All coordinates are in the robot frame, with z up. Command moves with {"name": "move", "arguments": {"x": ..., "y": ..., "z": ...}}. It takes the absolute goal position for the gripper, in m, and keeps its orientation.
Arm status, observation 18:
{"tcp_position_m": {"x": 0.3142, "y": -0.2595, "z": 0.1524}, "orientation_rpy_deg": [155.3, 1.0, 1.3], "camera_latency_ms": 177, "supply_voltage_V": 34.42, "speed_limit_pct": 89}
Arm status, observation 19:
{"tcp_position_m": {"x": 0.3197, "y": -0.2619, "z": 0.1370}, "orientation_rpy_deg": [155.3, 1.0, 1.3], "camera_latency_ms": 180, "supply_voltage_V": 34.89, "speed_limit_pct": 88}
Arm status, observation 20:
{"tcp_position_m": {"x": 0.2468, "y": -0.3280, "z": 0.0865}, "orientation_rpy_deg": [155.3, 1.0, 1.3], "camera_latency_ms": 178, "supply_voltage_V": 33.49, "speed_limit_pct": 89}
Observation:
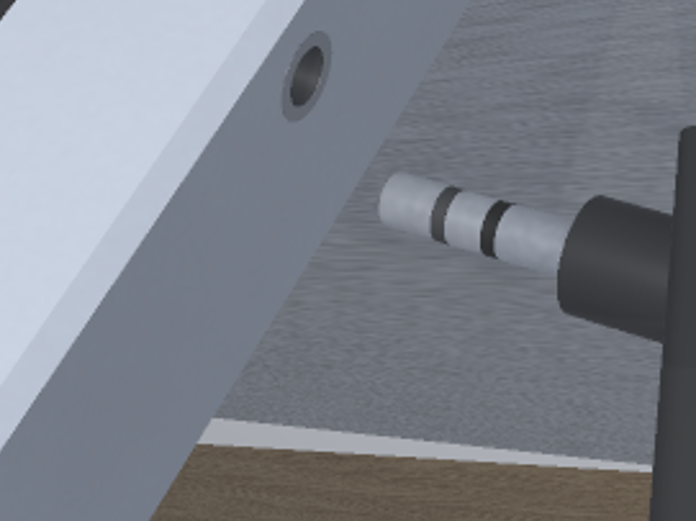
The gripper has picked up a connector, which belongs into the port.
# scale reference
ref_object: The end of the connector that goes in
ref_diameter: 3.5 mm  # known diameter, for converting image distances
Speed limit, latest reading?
89%
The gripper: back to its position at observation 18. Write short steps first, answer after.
Now at {"x": 0.2468, "y": -0.3280, "z": 0.0865}
Move by {"x": 0.0674, "y": 0.0685, "z": 0.0659}
x: 0.2468 + 0.0674 = 0.3142
y: -0.3280 + 0.0685 = -0.2595
z: 0.0865 + 0.0659 = 0.1524
So: {"name": "move", "arguments": {"x": 0.3142, "y": -0.2595, "z": 0.1524}}
